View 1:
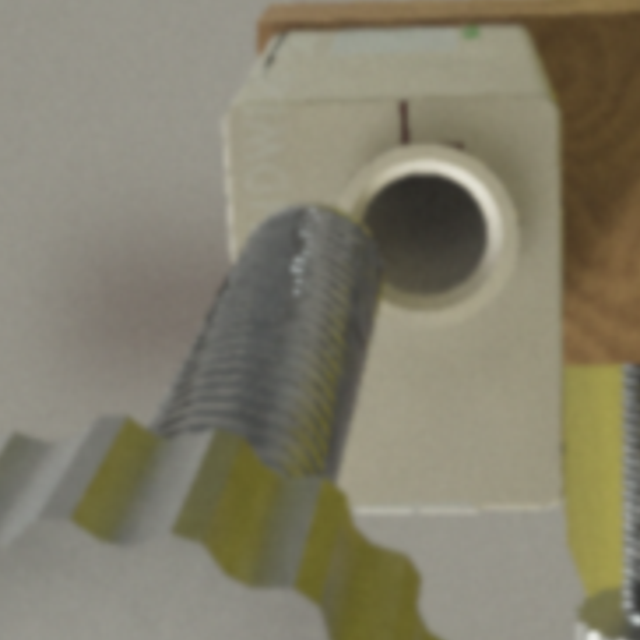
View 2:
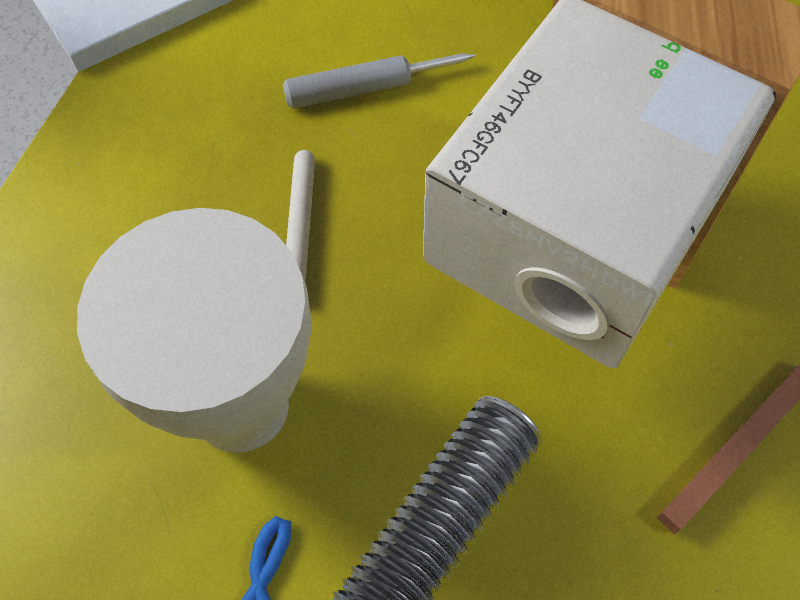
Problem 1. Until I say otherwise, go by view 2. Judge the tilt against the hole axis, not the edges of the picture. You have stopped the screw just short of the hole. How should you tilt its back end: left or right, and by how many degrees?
Right, 3°
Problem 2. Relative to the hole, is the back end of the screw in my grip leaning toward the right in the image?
No
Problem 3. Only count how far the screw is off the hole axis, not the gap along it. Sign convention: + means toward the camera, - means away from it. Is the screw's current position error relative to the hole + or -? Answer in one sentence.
The error is +.
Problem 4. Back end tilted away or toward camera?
toward
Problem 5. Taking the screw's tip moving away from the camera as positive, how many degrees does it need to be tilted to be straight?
-3°
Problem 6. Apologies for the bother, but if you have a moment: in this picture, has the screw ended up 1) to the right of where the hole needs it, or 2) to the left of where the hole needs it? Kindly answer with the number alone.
1
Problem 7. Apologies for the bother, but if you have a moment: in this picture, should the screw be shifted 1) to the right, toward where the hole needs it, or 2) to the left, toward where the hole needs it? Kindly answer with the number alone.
2
